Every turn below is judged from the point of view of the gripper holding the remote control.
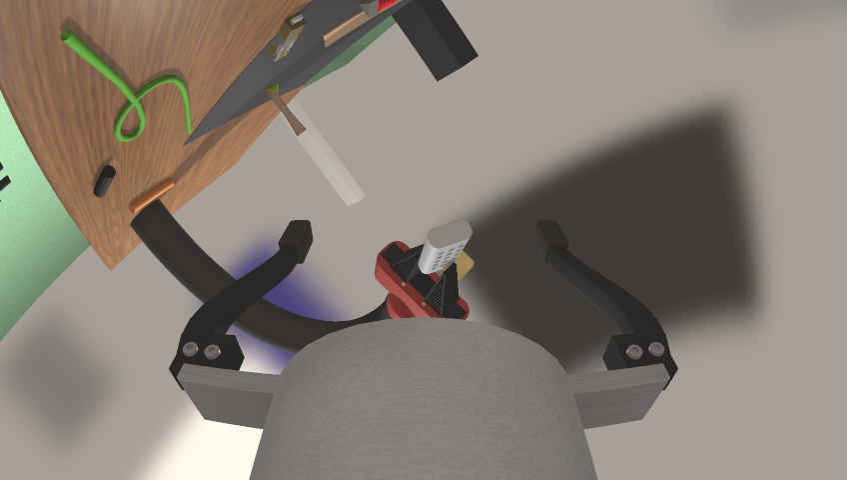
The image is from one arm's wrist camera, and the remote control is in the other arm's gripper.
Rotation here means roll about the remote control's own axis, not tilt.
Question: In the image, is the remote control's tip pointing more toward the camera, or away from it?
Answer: toward

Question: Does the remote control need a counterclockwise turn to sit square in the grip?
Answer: no

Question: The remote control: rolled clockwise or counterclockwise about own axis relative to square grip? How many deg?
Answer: counterclockwise, 24°
